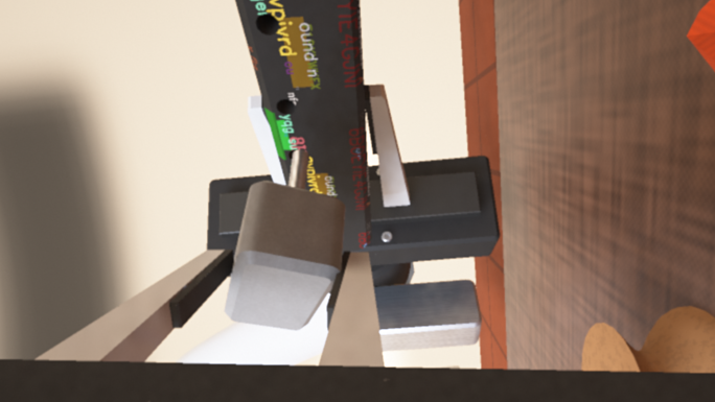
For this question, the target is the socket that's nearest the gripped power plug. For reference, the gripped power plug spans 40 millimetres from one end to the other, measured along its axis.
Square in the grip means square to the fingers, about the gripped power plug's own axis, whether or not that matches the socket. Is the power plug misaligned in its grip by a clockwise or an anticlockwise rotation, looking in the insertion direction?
Clockwise

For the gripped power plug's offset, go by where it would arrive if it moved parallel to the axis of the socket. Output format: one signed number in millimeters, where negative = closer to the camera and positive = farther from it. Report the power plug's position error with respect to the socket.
4.9

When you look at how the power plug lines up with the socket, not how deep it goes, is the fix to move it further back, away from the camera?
No

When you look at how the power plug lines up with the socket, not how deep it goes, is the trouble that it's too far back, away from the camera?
Yes

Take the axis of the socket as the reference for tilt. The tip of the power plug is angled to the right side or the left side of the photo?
It is angled to the right side.

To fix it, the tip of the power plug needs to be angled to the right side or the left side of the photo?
It needs to be angled to the left side.

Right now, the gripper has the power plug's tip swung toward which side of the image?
Right

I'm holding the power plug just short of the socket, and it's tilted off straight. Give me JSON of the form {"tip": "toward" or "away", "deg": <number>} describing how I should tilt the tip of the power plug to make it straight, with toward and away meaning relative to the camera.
{"tip": "away", "deg": 3}

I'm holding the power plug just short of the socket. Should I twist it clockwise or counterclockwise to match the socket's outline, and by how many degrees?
Counterclockwise, 21 degrees.

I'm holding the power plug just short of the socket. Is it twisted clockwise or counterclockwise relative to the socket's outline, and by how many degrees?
Clockwise, 21 degrees.

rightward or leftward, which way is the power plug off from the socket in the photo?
rightward

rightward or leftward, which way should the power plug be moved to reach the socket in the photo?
leftward

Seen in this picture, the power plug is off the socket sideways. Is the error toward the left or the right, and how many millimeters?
Toward the right, 1.0 mm
